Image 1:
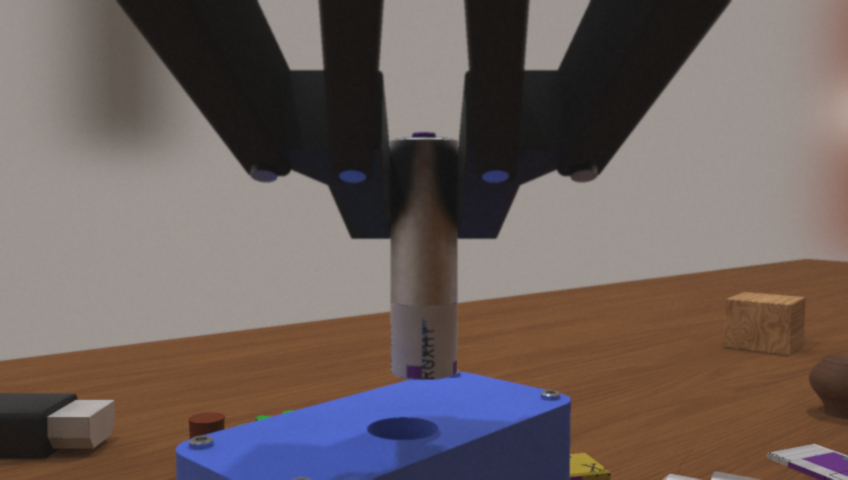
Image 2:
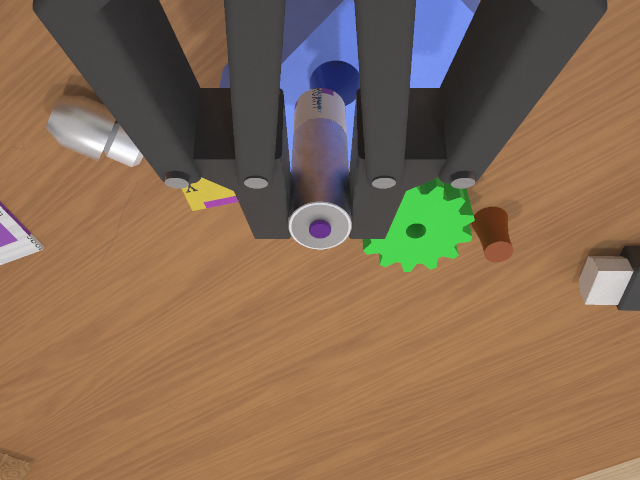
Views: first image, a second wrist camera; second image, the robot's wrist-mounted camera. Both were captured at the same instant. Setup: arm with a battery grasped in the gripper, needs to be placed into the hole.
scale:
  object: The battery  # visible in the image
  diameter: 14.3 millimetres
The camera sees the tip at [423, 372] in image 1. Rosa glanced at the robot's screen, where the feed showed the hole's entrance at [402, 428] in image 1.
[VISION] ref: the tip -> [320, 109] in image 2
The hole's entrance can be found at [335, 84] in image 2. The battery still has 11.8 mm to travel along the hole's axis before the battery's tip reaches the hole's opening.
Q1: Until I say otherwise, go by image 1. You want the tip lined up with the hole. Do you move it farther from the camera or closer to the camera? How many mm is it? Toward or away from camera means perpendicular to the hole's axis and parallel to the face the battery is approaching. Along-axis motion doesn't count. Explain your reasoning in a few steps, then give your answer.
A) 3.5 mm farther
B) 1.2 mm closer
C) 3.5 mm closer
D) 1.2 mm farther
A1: Image 1: tip at [423, 372], hole at [402, 428]
Image 2: tip at [320, 109], hole at [335, 84]
Let g be the gap along the axis, d the offset away from image 1's camera, and s the offset to the right in image 1
s ≈ 4.6 mm
In image 1 it looks 11.6 mm out along the axis: 0.95 g + 0.31 d = 11.6
In image 2 it looks 6.7 mm out along the axis: 0.49 g + 0.87 d - 0.03 s = 6.7
Solving: g = 11.8 mm, d = 1.2 mm
=> B
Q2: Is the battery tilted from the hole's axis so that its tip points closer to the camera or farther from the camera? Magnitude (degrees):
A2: 0 deg
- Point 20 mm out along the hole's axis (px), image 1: [402, 336]
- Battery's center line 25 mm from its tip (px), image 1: [423, 257]
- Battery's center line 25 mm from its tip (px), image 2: [320, 162]
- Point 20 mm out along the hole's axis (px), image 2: [336, 121]
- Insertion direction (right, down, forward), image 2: [0.00, -0.67, 0.74]
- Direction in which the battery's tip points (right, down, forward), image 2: [0.00, -0.67, 0.74]
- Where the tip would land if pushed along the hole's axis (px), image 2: [320, 88]
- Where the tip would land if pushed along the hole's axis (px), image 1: [423, 426]
